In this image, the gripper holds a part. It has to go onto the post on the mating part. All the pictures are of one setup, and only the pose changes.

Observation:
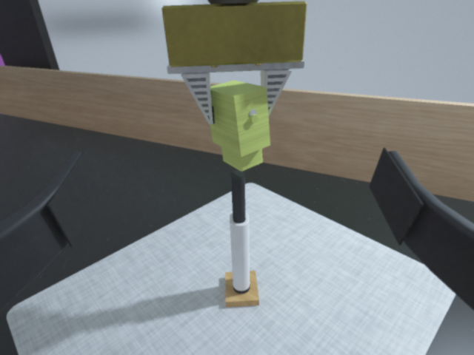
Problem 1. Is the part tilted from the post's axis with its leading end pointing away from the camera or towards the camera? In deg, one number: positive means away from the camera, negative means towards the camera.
0
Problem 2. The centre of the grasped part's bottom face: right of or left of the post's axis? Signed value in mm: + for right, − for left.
5.2
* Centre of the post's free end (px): [237, 175]

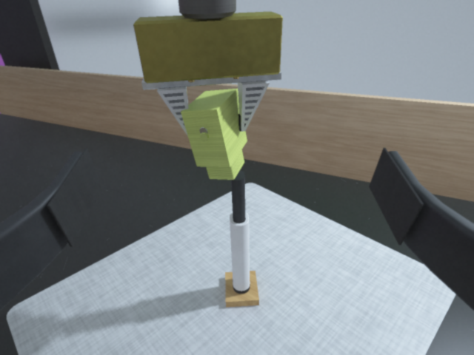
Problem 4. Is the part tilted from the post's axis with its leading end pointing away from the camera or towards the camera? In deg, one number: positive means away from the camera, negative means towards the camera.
2
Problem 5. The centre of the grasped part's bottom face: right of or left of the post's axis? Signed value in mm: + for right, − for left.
-9.9
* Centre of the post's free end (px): [237, 175]

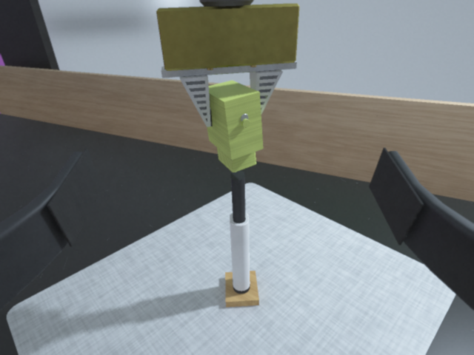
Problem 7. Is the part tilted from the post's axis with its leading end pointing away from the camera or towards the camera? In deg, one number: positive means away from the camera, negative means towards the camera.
4
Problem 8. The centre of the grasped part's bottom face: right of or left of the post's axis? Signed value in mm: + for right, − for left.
-0.2
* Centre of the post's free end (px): [237, 175]

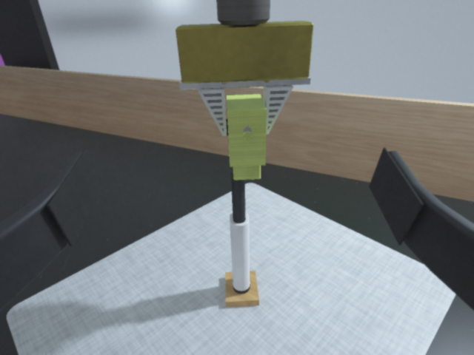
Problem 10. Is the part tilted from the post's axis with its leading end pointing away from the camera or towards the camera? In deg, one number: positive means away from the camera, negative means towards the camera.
0
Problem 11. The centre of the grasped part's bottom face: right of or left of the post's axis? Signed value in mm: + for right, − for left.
8.4
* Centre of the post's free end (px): [237, 175]

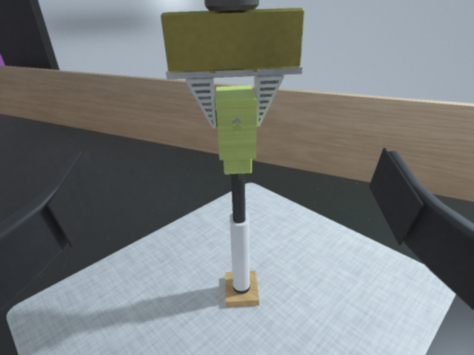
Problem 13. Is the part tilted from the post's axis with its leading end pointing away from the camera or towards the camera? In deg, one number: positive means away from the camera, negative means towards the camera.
0
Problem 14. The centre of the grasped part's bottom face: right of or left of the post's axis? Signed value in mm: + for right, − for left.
0.0
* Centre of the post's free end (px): [237, 175]

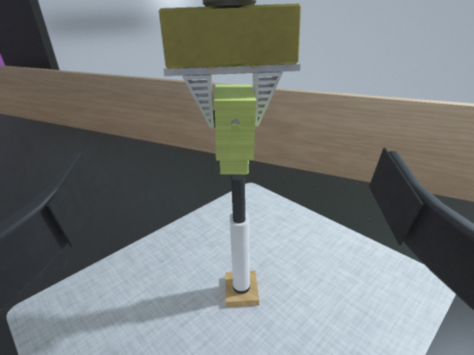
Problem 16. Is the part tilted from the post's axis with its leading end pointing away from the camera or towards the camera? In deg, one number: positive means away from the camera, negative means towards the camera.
2
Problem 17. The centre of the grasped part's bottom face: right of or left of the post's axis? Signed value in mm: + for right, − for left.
-3.4
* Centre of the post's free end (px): [237, 175]
